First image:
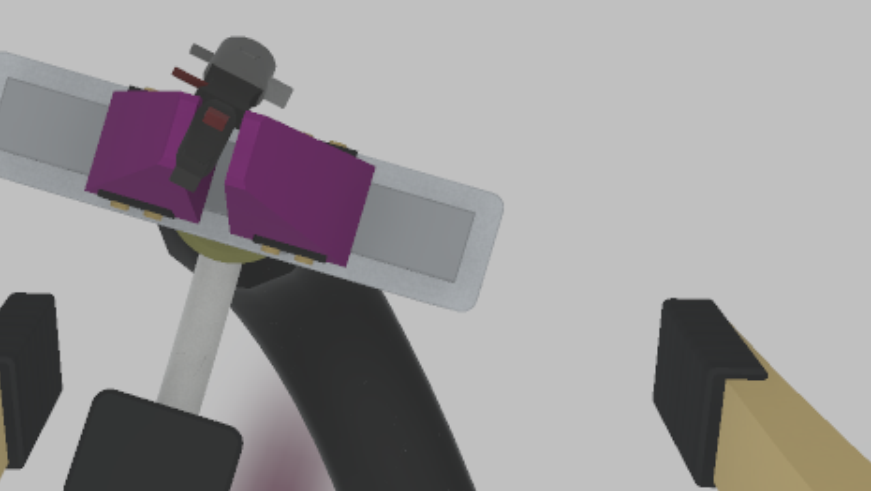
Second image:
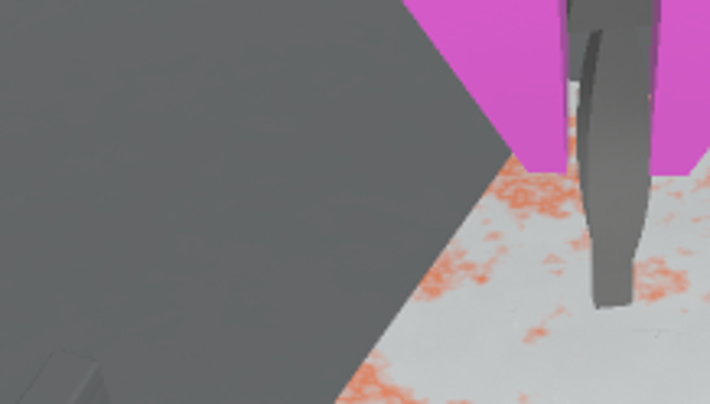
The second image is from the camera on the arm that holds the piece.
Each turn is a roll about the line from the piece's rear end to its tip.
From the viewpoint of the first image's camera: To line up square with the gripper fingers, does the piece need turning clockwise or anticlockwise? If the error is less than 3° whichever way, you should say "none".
Anticlockwise
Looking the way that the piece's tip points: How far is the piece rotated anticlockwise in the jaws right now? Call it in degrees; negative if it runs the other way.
12
